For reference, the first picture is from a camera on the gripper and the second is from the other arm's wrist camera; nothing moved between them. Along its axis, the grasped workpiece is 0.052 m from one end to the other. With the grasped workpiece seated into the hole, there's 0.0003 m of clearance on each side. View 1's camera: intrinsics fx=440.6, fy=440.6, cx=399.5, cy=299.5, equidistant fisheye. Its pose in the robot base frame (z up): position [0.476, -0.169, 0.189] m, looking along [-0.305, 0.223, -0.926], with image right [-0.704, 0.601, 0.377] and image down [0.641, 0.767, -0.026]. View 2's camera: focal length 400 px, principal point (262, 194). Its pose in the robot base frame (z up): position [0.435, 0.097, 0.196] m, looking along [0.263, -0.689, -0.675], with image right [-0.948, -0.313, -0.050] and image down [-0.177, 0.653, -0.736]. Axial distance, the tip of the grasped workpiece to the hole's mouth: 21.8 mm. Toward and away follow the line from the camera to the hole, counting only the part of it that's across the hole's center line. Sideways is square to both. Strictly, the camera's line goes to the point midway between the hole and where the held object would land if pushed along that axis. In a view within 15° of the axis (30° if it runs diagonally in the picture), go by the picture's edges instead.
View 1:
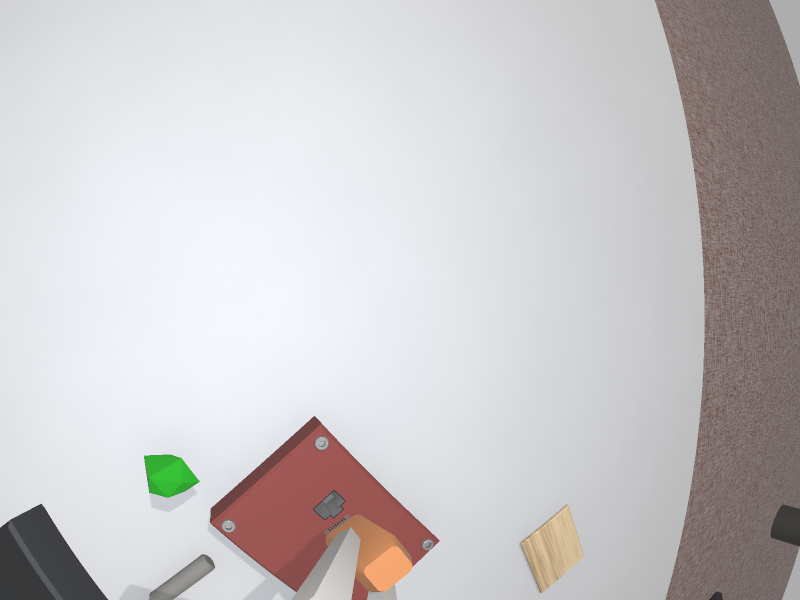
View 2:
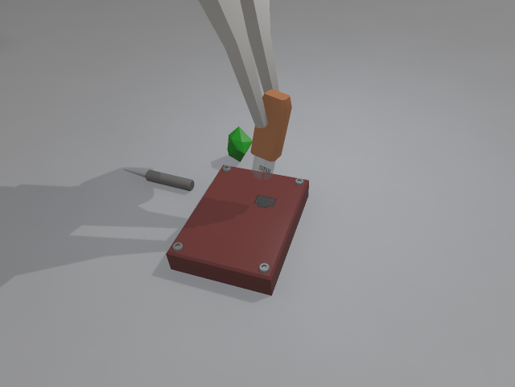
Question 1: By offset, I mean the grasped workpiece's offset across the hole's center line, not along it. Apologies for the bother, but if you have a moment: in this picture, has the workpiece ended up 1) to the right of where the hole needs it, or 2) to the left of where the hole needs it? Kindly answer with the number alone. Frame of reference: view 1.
2
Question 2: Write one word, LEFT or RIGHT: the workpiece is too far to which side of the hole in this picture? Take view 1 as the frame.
LEFT
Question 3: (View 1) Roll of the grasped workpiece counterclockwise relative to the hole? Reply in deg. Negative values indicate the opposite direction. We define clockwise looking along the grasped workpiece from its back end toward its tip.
-10
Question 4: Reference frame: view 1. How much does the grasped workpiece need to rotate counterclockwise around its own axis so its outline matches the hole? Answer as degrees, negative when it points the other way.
10
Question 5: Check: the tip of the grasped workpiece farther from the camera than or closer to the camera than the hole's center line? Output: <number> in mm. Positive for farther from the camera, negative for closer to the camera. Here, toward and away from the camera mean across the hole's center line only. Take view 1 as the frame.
0
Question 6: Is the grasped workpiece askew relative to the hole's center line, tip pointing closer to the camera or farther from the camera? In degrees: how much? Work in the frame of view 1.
13° farther
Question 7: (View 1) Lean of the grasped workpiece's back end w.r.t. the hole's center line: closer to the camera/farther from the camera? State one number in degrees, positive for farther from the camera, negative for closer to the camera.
-13
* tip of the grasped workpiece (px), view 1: (340, 529)
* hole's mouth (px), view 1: (329, 505)
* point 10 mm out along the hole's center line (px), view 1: (335, 514)
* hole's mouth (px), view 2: (265, 200)
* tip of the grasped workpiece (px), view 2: (261, 174)
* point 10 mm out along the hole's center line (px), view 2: (264, 189)
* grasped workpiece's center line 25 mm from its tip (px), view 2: (268, 139)
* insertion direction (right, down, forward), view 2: [0.05, 0.74, 0.68]
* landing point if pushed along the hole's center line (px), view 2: (263, 200)
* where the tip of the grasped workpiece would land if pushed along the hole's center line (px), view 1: (327, 507)
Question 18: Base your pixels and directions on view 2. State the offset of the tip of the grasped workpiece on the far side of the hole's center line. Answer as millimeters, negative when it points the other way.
0
